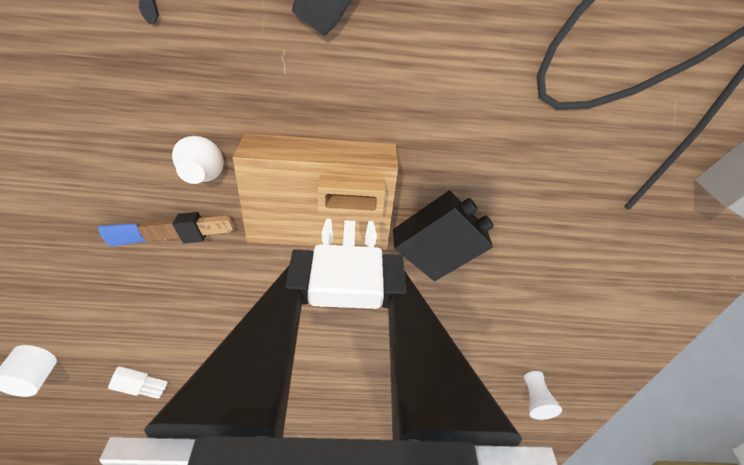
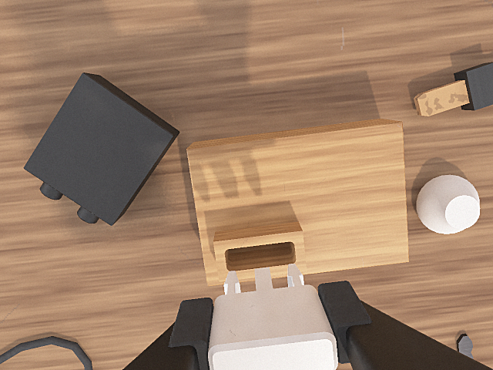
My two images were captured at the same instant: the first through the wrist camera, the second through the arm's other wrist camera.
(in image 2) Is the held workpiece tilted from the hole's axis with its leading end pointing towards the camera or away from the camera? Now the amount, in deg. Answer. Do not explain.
0°
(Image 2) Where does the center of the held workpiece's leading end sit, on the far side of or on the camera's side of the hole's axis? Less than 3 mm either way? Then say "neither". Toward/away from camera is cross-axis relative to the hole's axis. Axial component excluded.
neither
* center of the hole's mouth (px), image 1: [350, 202]
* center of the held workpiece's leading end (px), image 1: [349, 226]
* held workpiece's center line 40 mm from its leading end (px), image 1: [345, 298]
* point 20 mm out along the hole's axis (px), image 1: [349, 230]
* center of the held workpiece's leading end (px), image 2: [263, 277]
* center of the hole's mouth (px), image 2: [260, 256]
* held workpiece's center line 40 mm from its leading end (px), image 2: [273, 360]
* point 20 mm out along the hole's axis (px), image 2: [263, 282]
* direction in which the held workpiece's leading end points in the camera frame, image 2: [-0.01, -0.20, 0.98]
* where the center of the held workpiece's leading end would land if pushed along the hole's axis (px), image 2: [260, 256]
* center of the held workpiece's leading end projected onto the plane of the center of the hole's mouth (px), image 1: [350, 202]
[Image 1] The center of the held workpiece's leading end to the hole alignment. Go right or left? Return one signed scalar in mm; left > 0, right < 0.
0
